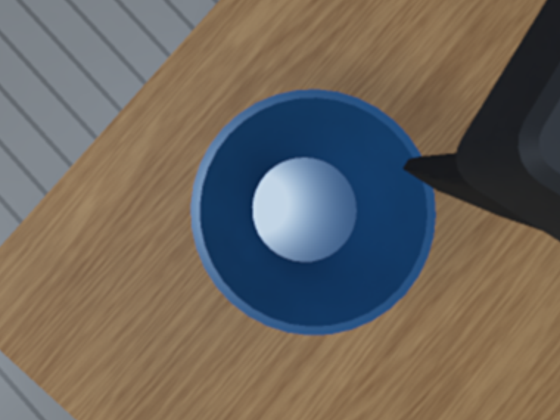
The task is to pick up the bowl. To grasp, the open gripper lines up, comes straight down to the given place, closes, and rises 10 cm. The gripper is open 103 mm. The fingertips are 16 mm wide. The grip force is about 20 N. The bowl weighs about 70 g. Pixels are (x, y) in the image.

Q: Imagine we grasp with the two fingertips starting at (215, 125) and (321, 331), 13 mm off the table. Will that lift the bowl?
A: Yes
